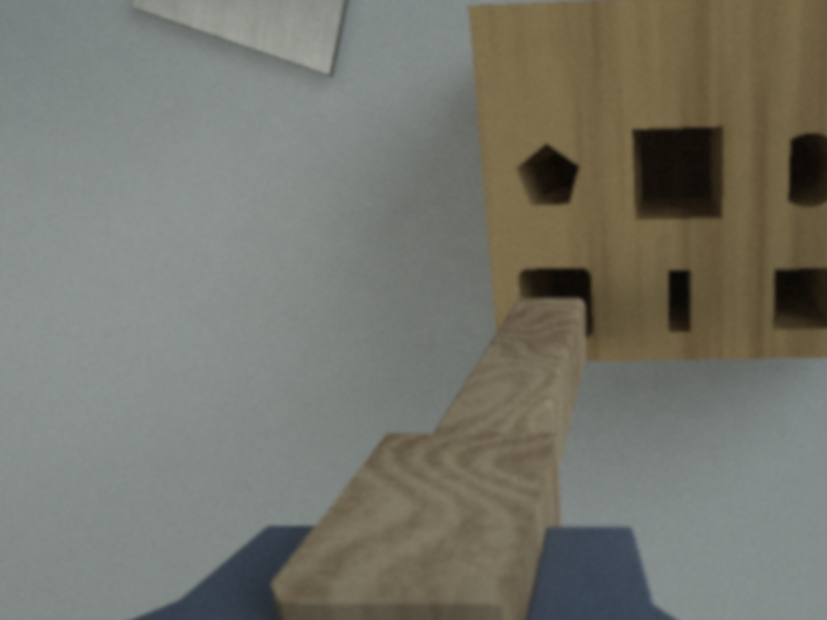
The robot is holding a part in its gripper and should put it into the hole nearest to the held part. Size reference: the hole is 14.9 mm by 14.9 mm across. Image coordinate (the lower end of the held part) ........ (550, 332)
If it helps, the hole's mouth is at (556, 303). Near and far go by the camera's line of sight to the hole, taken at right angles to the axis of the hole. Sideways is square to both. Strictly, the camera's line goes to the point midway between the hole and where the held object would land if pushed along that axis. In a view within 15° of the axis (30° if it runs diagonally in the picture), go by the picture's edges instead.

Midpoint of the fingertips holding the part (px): (452, 578)
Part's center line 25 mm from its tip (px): (531, 378)
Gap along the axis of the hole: 10.2 mm
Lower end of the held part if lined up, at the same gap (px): (548, 316)
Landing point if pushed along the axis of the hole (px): (558, 319)
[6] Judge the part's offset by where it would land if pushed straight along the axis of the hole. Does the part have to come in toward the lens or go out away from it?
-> in
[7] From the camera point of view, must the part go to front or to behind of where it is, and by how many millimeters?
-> To front, 2.6 mm
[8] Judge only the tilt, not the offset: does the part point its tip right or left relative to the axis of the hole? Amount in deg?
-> 2 degrees left
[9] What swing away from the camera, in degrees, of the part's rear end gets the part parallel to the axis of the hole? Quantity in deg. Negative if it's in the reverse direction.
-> -1
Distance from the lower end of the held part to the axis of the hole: 3.2 mm
